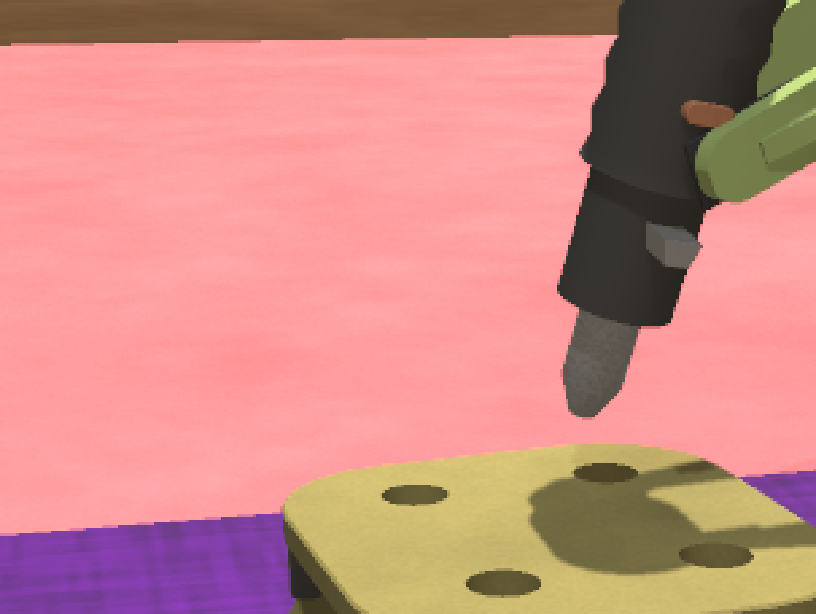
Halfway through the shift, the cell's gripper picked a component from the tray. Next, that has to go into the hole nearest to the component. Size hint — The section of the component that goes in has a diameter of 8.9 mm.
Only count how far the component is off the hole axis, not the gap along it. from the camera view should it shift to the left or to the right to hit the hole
to the right
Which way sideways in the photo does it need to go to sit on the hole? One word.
right
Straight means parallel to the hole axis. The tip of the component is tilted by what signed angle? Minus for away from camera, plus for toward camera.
-4.9°
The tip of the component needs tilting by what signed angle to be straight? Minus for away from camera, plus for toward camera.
+4.9°
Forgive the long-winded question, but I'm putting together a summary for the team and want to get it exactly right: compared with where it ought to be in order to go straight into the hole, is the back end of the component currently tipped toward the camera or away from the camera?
Toward
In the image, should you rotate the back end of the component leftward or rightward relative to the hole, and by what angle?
Leftward, 14.9°
